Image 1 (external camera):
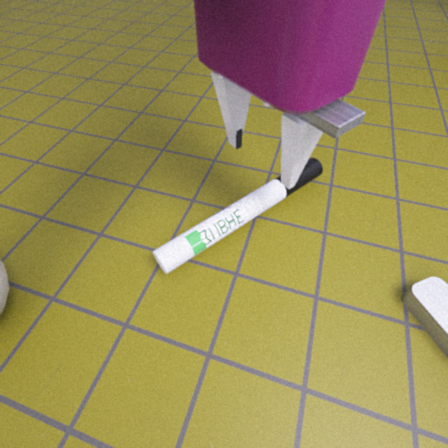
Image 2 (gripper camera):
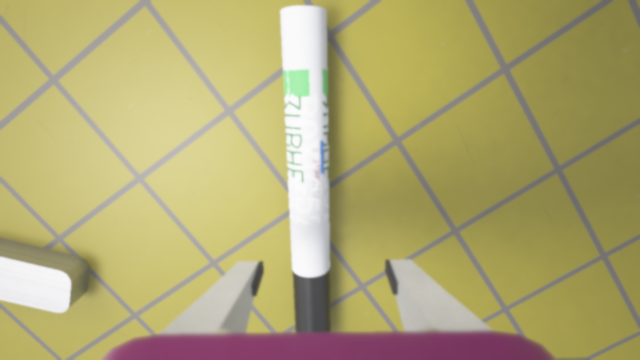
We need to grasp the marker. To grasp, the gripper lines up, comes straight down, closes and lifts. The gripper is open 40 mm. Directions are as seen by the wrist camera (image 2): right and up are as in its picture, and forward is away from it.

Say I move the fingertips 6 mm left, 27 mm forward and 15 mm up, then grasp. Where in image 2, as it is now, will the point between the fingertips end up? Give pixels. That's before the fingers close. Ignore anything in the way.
[309, 212]

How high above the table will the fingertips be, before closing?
8 mm

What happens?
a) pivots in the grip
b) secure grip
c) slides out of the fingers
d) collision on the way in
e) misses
b

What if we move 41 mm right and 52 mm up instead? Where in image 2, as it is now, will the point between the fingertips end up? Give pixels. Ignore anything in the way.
[447, 109]
